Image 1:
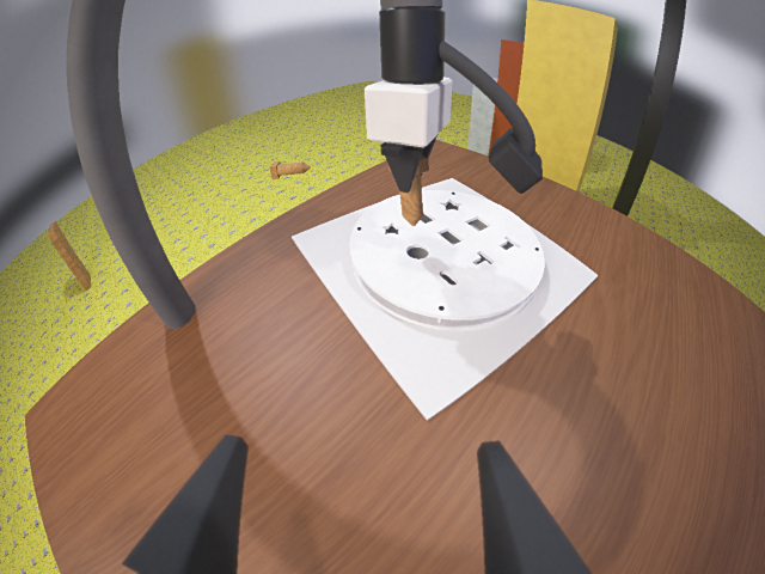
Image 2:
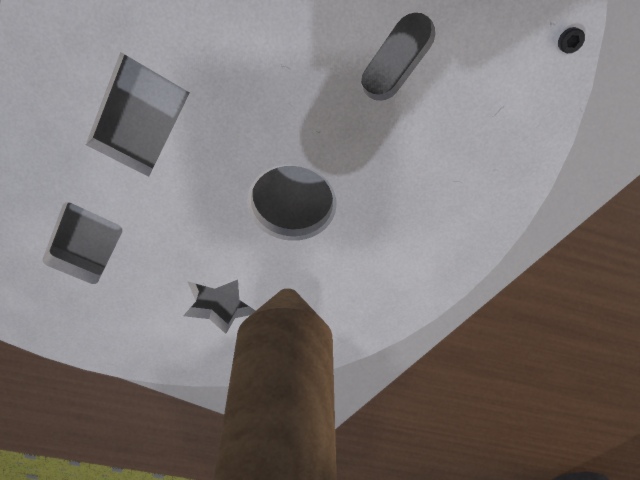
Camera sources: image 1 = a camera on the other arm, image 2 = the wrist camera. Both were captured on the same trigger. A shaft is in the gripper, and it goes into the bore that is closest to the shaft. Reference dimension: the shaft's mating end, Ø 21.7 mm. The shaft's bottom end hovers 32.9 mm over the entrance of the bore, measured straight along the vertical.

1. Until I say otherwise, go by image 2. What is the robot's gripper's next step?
Tilt the shaft's rear end 5.9 degrees nearer to the camera, pivoting on its leading end. Shift the shaft 1.1 mm to the left and 5.9 mm nearer to the camera. Then slide it straight in.
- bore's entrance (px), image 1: (417, 251)
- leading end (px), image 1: (413, 225)
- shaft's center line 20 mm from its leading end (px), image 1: (412, 208)
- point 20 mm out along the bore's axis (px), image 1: (418, 236)
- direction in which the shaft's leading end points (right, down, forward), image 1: [0.13, 0.71, 0.69]
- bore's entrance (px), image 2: (291, 204)
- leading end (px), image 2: (288, 294)
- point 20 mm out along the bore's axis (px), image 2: (288, 244)
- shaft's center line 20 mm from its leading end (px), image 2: (283, 365)
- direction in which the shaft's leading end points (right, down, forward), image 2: [0.00, -0.67, 0.74]
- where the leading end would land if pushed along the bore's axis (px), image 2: (294, 221)
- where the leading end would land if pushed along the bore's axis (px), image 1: (412, 249)
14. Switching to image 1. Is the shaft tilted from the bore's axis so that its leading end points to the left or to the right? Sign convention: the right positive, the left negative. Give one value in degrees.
5.7
